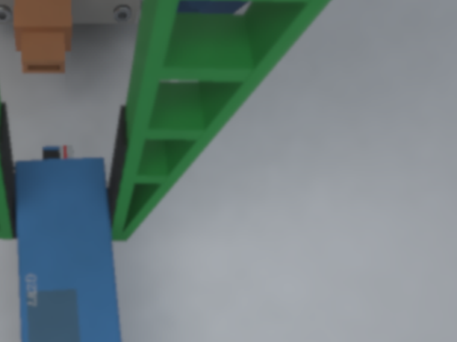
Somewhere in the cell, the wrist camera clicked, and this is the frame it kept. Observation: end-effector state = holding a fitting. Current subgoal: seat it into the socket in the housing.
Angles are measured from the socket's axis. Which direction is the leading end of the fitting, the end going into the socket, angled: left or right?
left
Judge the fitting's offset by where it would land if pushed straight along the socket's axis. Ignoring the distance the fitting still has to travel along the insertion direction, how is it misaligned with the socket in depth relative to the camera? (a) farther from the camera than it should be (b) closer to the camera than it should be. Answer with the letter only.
a
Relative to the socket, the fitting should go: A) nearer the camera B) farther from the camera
A
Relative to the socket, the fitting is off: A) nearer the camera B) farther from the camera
B
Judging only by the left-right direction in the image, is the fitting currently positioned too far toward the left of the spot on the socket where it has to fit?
No
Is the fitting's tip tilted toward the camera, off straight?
Yes.
